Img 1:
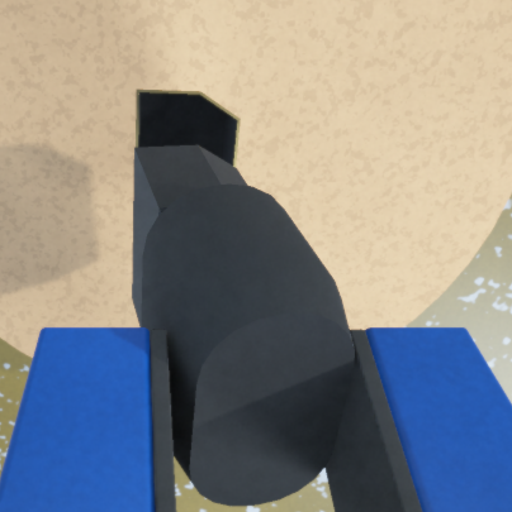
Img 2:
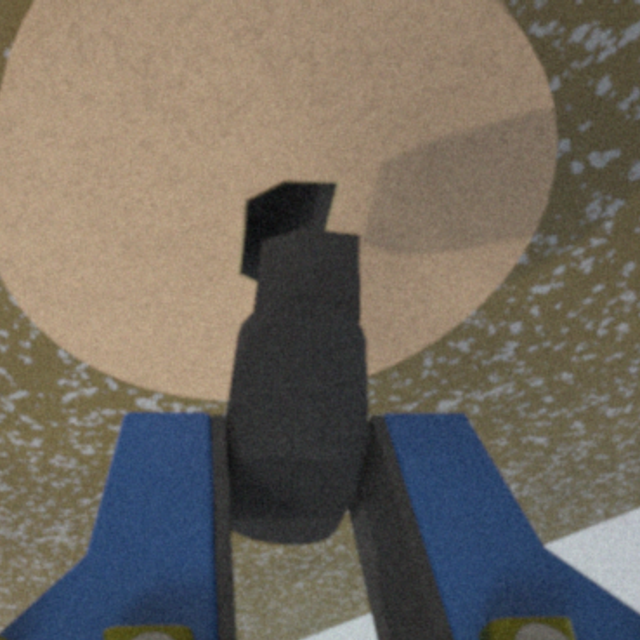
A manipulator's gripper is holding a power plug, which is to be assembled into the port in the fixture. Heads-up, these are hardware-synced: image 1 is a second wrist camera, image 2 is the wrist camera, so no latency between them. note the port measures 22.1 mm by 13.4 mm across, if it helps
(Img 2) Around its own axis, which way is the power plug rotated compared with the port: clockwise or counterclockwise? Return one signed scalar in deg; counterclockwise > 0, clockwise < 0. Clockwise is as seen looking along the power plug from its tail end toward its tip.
0.0

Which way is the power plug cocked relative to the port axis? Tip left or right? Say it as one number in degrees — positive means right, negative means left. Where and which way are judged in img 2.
9.6

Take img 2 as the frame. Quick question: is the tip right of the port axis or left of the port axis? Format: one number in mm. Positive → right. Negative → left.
1.3

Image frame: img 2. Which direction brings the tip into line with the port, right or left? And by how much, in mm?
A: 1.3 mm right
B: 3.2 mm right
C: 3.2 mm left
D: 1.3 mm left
D

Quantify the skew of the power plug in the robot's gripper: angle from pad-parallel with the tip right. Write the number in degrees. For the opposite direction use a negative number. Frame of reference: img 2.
8.7

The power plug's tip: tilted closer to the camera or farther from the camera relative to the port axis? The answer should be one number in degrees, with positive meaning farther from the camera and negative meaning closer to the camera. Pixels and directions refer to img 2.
5.1

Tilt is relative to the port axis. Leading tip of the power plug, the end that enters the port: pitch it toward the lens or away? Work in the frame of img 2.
Toward the lens

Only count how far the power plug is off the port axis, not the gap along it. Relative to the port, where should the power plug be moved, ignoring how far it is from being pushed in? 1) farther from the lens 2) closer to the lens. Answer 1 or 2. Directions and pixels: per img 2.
1

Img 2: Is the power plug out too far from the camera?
No
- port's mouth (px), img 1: (185, 172)
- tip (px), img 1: (182, 224)
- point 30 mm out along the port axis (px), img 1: (195, 280)
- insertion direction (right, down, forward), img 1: [-0.02, -0.55, 0.83]
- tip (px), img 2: (299, 285)
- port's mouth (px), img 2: (283, 239)
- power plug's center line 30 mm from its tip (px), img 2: (287, 459)
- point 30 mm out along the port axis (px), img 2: (308, 392)
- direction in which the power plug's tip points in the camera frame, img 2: [0.12, -0.82, 0.57]
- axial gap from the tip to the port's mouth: 12.2 mm
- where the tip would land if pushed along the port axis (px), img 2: (289, 229)
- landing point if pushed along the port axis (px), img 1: (179, 186)
